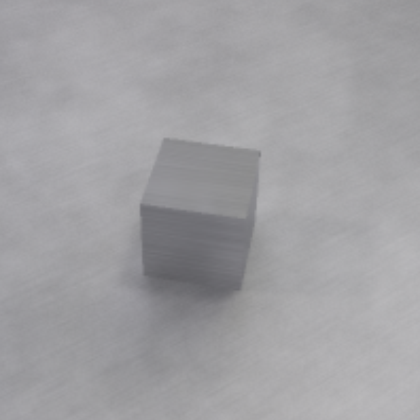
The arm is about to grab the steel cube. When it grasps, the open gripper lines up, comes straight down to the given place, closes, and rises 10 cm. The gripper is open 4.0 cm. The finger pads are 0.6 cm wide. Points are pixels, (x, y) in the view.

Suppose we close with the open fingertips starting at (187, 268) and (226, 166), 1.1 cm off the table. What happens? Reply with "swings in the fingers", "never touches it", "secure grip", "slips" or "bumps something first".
secure grip
